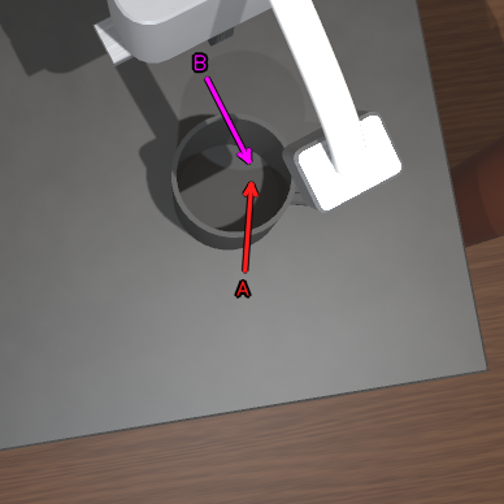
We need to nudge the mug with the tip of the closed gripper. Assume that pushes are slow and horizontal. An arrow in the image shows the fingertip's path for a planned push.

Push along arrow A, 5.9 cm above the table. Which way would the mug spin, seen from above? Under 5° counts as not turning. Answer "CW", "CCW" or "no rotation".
CCW
